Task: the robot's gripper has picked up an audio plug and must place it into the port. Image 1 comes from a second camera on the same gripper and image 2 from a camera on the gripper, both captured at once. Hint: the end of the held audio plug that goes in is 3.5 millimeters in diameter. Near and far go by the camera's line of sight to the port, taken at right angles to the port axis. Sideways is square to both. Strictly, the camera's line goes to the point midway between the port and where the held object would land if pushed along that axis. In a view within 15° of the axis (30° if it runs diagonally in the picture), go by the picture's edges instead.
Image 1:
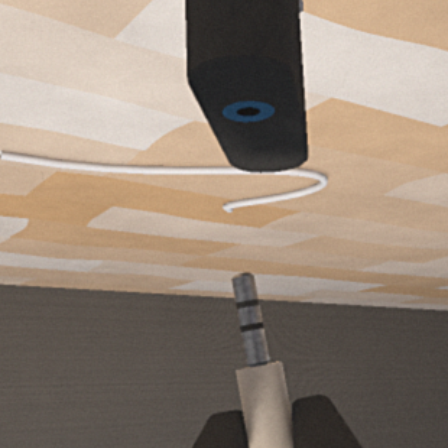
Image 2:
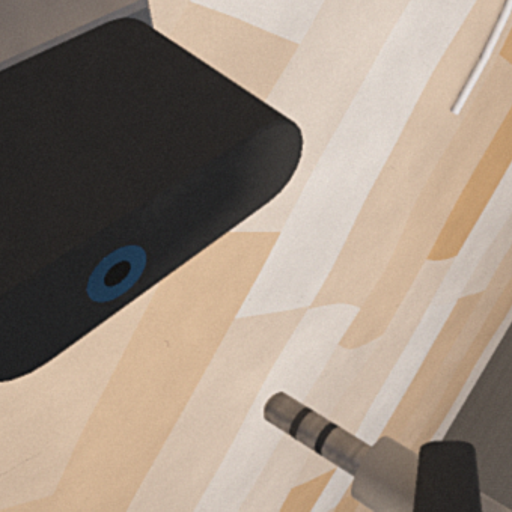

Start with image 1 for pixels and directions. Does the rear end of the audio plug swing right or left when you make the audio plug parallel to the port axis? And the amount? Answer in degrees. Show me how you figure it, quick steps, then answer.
Tip at (242, 273)
20 mm back along its center line: (266, 406)
If it were straight, that would be at (247, 408)
The difference has a component of 18.6 px right
At about 6.82 px/mm, that's 18.6 / 6.82 = 2.7 mm
Its rear end leans asin(2.7 / 20) = 8° that way, so its tip points left
Answer: 8 deg left

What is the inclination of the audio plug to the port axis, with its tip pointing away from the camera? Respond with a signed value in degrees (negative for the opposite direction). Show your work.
If it were straight, the audio plug would be seen about 80° from end-on
It's seen about 84° from end-on
Its rear end leans 84 - 80 = 4° away from the camera, so its tip points toward the camera
Answer: -4

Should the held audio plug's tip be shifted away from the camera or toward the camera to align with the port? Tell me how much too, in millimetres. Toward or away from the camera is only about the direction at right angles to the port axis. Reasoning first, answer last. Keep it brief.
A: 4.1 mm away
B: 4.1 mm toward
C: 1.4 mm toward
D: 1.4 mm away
Image 1: tip at (242, 273), port at (248, 111)
Image 2: tip at (271, 403), port at (117, 273)
Let g be the gap along the axis, d the offset away from image 1's camera, and s the offset to the right in image 1
s ≈ -2.0 mm
In image 1 it looks 24.1 mm out along the axis: 0.92 g + 0.39 d = 24.1
In image 2 it looks -0.4 mm across the axis (down is positive): -0.9 d - 0.43 s = -0.4
Solving: g = 25.6 mm, d = 1.4 mm
Answer: C

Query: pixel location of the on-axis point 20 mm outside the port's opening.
(254, 235)

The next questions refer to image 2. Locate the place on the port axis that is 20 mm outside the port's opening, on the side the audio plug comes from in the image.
(228, 370)

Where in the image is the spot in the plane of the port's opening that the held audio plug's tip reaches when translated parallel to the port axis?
(128, 278)

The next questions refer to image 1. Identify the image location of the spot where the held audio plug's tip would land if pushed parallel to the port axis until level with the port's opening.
(235, 115)
